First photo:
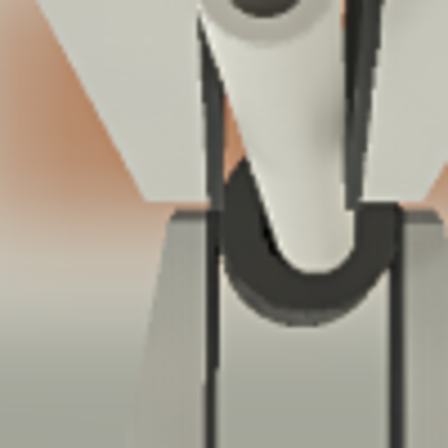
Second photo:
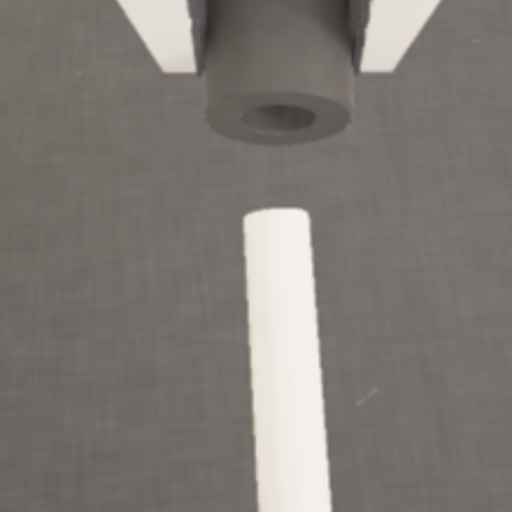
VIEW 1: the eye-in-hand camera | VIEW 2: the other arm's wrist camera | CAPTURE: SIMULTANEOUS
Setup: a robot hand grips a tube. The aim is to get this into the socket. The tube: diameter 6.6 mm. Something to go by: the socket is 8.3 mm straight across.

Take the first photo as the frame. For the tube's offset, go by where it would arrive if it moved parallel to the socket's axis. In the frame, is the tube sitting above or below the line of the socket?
Below

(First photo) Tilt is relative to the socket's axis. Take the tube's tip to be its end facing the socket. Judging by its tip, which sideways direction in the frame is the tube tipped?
Right

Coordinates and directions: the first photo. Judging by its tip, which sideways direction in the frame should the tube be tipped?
Left

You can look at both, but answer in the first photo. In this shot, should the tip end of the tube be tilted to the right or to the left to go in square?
It should be tilted to the left.

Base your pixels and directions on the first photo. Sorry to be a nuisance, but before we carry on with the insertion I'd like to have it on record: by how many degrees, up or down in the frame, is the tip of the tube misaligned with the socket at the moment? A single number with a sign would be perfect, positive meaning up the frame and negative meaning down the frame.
-3.0°

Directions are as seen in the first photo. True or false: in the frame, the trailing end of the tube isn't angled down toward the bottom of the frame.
True

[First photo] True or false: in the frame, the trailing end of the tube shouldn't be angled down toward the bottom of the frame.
False
